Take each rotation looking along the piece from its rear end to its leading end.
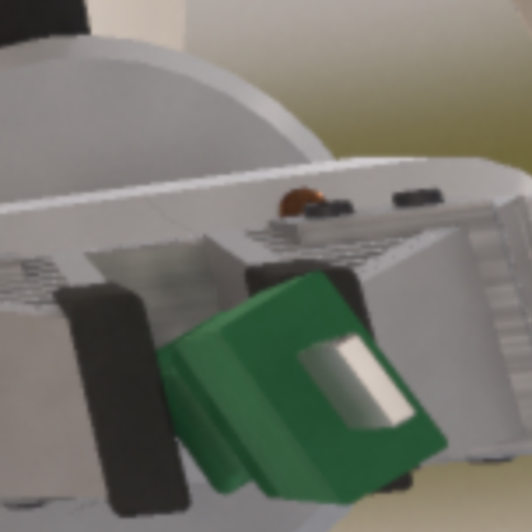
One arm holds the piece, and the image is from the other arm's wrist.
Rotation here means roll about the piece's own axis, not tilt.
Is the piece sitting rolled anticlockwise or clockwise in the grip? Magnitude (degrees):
Clockwise, 23 degrees
